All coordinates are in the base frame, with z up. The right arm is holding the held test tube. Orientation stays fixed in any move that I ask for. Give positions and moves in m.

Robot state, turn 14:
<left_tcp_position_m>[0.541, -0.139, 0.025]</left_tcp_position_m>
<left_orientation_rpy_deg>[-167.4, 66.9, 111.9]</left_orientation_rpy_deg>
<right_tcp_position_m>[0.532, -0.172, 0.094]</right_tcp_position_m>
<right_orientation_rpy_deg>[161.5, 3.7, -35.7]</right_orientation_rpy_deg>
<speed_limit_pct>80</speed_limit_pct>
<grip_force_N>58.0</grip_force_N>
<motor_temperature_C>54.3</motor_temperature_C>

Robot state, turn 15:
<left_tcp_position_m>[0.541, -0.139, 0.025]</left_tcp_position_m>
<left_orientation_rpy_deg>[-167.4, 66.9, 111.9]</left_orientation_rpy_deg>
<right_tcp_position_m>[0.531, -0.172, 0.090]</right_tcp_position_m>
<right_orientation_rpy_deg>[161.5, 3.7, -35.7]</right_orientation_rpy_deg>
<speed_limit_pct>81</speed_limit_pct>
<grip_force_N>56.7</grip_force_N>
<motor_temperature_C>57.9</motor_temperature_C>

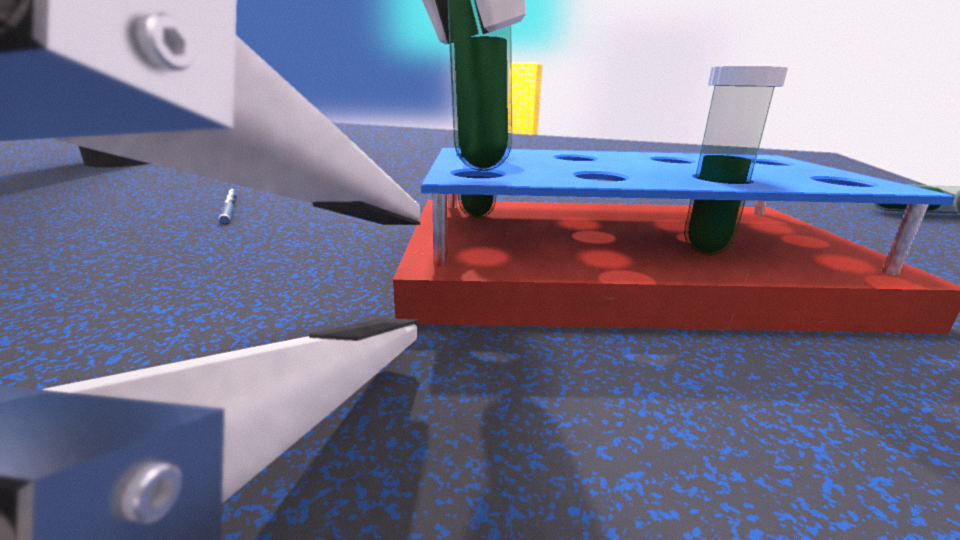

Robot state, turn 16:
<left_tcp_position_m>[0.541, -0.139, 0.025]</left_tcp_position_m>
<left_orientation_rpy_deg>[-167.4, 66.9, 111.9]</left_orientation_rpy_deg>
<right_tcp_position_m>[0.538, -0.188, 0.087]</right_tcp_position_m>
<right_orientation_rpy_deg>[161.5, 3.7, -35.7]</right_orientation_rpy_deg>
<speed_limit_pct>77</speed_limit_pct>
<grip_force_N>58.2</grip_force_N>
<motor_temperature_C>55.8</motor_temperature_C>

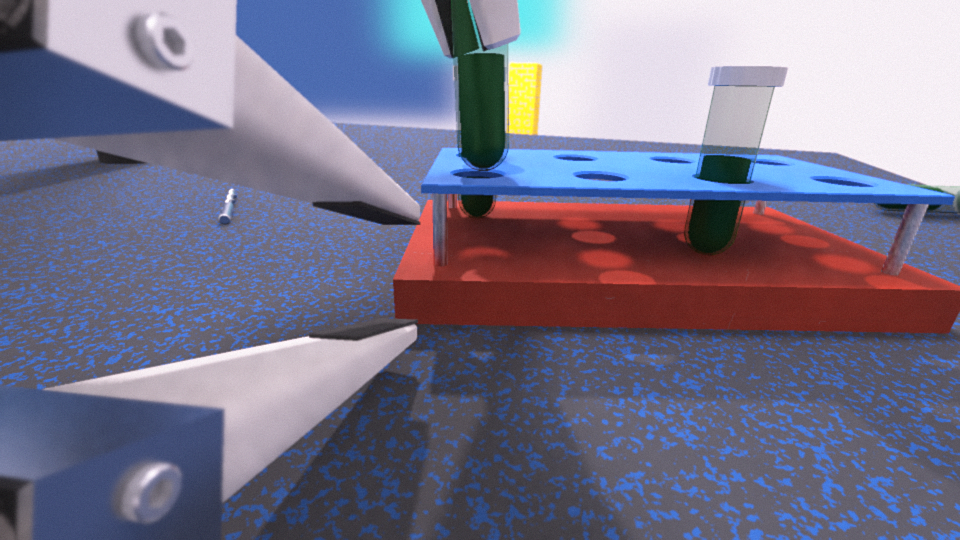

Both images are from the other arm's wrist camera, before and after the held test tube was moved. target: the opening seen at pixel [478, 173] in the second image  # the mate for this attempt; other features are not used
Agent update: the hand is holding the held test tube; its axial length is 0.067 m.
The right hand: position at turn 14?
[0.532, -0.172, 0.094]

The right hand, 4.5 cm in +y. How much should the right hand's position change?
[0.000, 0.045, 0.000]
